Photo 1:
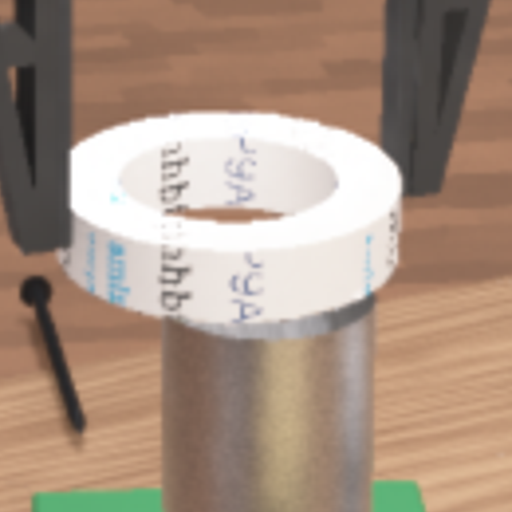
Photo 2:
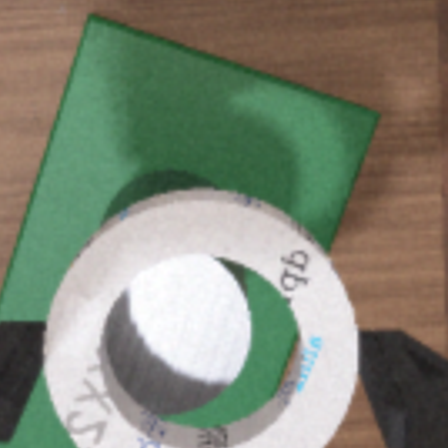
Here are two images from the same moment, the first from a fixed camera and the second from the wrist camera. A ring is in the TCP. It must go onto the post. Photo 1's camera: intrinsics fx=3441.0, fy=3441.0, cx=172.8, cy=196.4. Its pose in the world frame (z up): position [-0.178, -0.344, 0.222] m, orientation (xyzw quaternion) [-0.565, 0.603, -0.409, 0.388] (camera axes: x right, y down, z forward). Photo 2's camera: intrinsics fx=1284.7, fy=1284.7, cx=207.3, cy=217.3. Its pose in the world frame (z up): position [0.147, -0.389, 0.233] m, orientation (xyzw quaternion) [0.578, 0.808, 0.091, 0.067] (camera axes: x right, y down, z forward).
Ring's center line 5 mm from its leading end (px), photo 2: (201,345)
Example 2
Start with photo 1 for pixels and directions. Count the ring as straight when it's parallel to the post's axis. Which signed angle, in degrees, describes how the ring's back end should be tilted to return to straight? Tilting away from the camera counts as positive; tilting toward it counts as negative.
+2.2°
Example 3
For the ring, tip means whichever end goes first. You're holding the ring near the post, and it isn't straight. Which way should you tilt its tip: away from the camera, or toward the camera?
toward
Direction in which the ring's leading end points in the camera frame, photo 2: [0.00, -0.18, 0.98]
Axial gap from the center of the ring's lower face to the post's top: 8 mm
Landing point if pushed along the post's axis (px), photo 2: (202,318)
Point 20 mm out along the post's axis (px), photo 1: (269,141)
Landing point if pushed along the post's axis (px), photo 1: (227,309)
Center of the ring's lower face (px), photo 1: (227,251)
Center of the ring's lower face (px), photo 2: (201,335)
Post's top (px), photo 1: (268,296)
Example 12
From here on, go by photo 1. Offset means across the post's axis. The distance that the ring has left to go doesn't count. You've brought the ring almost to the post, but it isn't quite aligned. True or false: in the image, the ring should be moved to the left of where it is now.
False
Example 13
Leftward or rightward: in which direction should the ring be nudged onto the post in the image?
Rightward
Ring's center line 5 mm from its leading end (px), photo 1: (228,212)
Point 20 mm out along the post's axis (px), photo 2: (152,379)
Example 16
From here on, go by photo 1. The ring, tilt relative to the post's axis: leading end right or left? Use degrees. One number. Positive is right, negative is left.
-0.8
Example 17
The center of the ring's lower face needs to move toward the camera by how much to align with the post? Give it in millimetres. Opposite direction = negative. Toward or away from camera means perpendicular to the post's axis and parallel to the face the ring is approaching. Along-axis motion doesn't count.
-4
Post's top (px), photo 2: (159,330)
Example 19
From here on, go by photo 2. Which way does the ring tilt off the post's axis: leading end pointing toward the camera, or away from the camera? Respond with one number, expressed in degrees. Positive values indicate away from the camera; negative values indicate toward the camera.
+2.3
